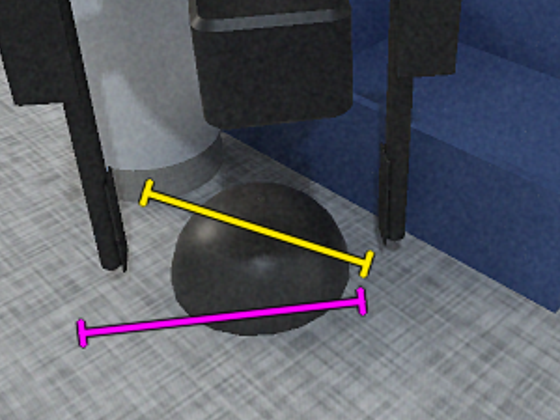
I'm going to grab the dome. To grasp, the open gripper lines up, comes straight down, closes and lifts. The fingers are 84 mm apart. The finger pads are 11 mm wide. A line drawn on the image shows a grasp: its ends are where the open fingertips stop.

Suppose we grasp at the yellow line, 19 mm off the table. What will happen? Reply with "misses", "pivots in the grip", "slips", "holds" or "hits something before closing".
slips
